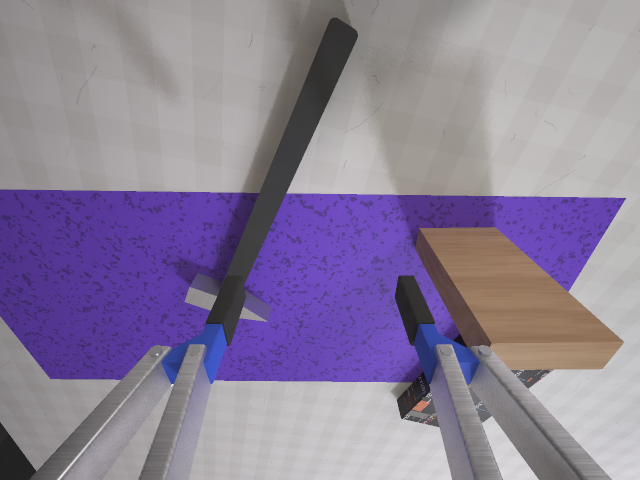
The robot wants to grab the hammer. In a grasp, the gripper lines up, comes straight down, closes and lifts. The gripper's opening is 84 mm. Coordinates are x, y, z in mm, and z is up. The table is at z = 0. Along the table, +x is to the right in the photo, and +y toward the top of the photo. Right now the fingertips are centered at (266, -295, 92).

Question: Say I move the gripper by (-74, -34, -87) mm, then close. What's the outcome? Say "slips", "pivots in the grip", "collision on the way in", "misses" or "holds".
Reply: holds
